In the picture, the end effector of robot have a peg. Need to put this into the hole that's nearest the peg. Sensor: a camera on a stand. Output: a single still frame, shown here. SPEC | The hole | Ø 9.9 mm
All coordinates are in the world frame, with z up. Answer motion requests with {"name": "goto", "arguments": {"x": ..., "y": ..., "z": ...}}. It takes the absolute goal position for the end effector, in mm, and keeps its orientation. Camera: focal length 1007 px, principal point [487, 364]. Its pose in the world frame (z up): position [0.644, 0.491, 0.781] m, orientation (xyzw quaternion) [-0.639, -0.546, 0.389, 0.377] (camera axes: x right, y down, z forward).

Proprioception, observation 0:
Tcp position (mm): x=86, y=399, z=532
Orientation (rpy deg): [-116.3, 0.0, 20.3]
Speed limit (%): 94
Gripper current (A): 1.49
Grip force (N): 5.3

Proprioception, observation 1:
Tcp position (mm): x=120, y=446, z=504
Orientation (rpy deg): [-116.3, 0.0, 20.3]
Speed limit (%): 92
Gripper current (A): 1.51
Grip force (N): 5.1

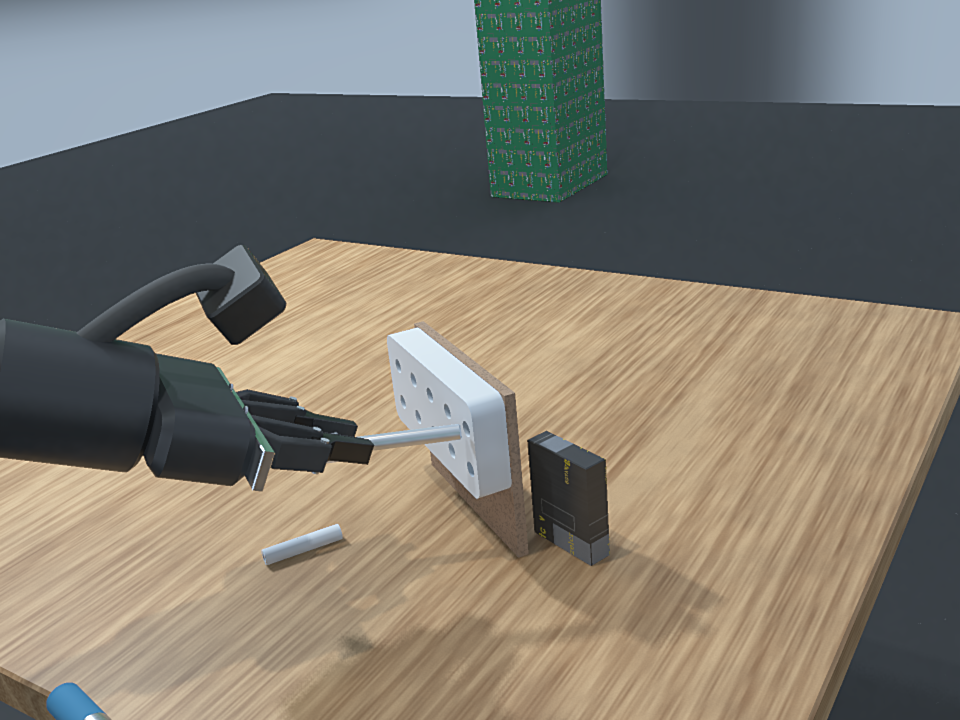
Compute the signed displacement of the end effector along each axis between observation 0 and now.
x=34, y=47, z=-28
